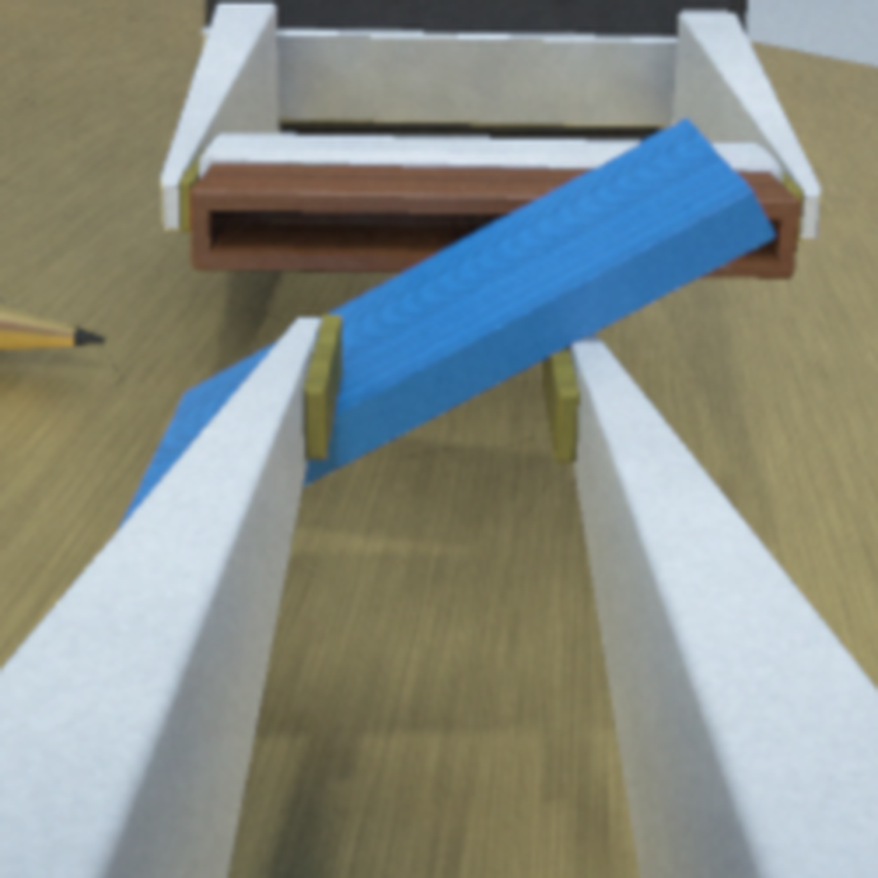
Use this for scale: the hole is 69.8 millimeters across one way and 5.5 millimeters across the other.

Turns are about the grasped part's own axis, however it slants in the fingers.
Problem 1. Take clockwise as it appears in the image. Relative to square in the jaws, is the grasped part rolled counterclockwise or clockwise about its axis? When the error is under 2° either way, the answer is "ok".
Counterclockwise
